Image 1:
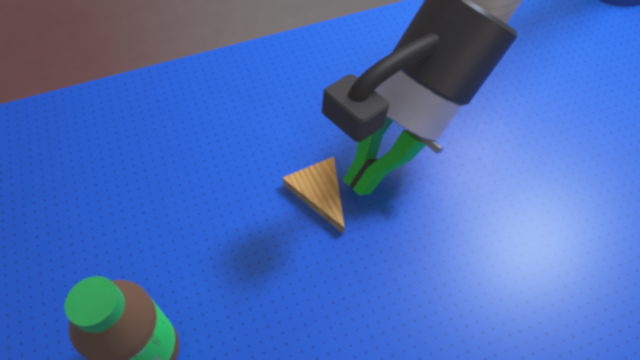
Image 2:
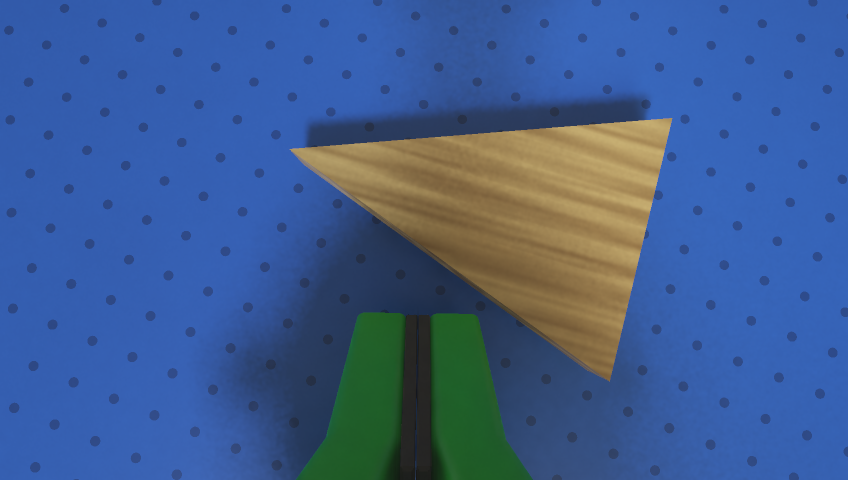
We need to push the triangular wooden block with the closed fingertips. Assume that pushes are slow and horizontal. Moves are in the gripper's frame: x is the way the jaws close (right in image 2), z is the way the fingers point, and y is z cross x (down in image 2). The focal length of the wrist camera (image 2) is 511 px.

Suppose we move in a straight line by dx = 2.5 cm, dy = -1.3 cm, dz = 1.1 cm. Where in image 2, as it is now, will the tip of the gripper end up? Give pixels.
[544, 267]

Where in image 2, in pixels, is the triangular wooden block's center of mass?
[517, 218]

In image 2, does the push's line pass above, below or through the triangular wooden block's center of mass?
Below it

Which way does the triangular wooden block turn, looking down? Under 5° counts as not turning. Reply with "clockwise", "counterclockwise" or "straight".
counterclockwise
